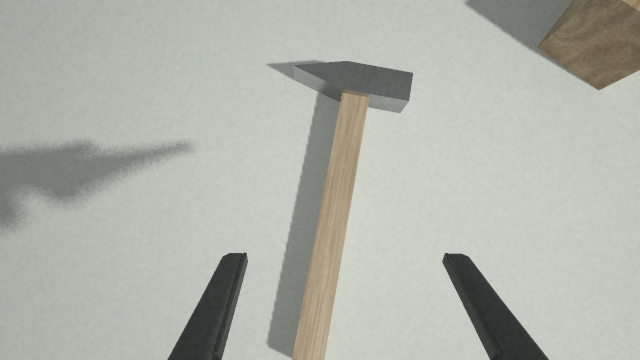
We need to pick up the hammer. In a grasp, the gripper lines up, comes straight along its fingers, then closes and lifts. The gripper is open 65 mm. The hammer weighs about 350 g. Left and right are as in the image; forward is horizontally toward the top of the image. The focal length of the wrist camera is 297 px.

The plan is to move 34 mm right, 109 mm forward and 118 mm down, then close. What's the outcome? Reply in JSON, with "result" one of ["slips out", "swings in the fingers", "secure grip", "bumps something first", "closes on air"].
{"result": "secure grip"}
